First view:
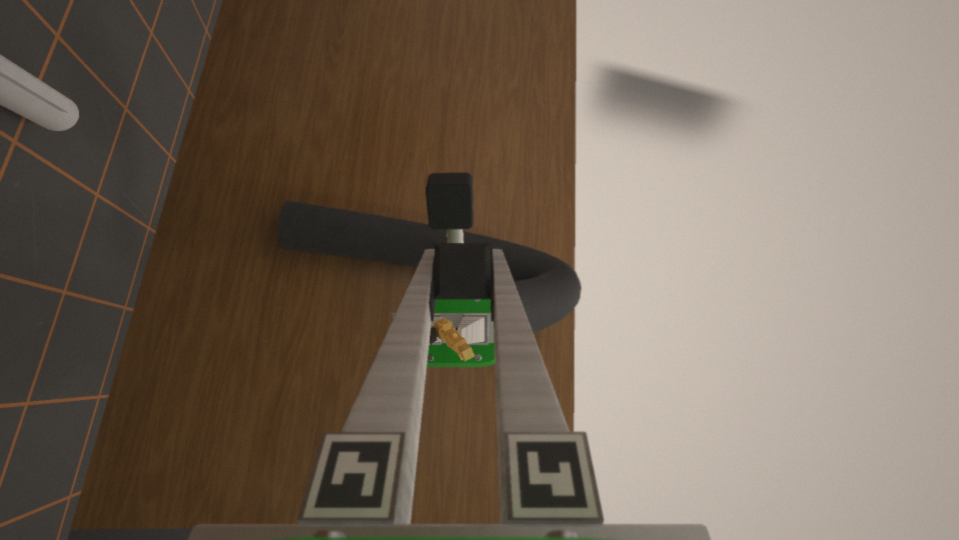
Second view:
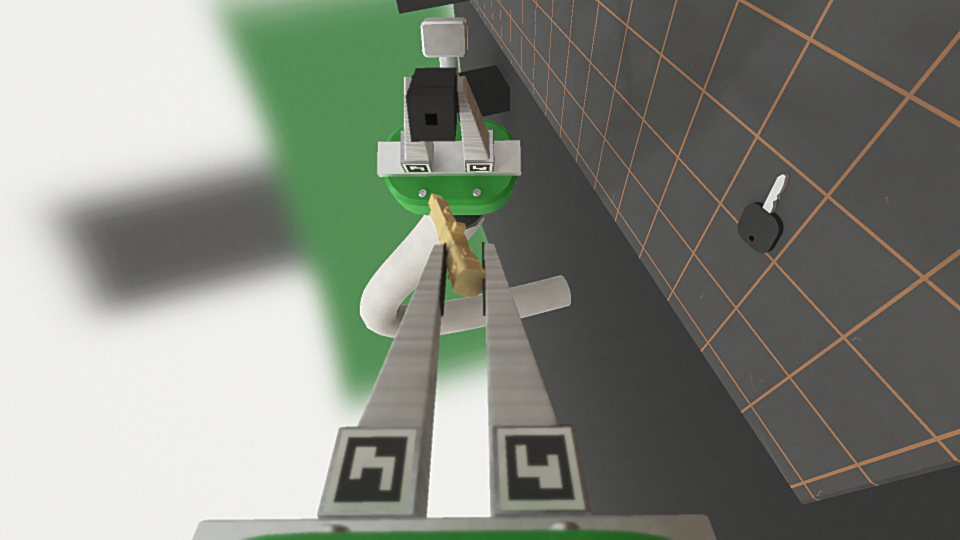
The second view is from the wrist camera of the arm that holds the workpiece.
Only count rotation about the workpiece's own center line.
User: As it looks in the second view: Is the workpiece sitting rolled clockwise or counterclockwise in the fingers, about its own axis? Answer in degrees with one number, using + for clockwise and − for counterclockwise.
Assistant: 23
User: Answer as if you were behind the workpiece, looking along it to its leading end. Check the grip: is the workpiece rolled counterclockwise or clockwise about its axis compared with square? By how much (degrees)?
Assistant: 23° clockwise
